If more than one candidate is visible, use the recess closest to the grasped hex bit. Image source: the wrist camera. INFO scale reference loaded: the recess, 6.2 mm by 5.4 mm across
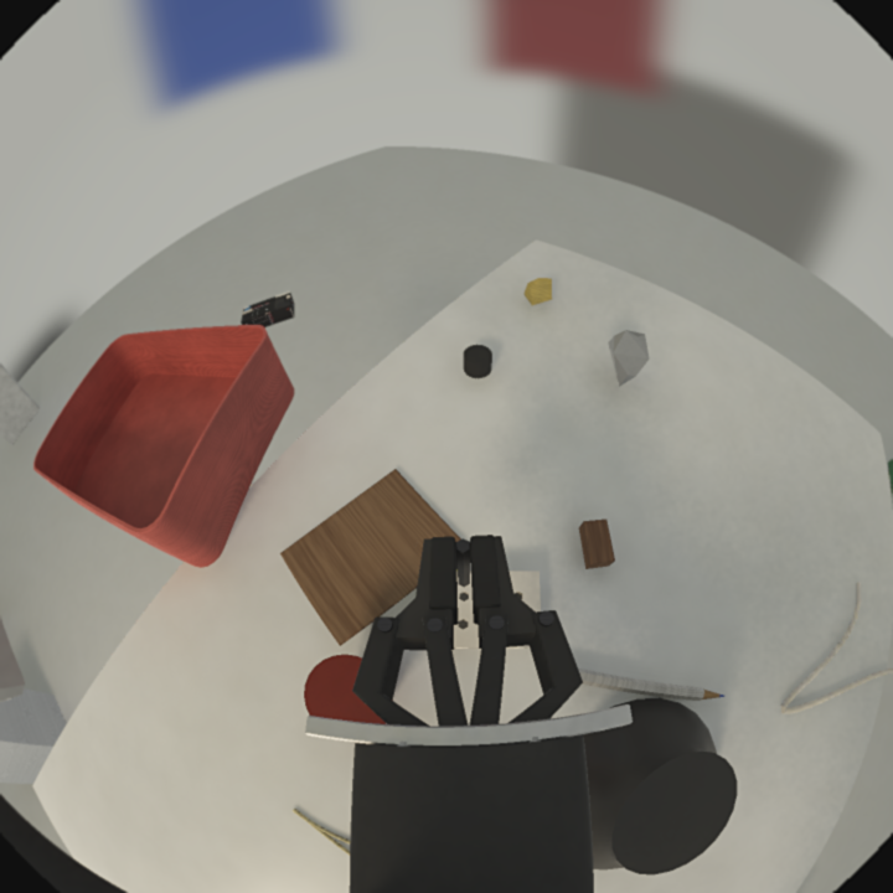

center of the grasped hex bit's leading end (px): x=464, y=581
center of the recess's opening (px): x=464, y=596
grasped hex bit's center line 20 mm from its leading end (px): x=463, y=568
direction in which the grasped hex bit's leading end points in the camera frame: [0.05, 0.60, 0.80]
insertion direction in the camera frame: [0.04, 0.55, 0.83]

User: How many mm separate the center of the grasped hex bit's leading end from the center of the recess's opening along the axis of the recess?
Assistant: Can't tell exactly when looking along the axis: about 24 to 46 mm. A side view would settle it.
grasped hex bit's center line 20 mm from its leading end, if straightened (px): x=464, y=570
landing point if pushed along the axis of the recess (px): x=464, y=596

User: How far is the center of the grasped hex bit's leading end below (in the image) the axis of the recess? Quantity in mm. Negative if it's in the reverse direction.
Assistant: 0.0

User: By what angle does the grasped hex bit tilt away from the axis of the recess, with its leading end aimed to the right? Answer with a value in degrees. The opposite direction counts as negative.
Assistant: 0

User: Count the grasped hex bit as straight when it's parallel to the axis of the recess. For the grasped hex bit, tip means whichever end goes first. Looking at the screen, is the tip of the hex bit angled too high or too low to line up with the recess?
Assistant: Too low

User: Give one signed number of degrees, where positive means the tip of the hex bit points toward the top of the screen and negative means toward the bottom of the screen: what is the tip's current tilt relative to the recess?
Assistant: -3

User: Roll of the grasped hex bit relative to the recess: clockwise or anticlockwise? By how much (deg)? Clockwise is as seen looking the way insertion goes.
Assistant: Hard to tell from this view: somewhere between 20° clockwise and 9° anticlockwise. A closer look or another angle would help.
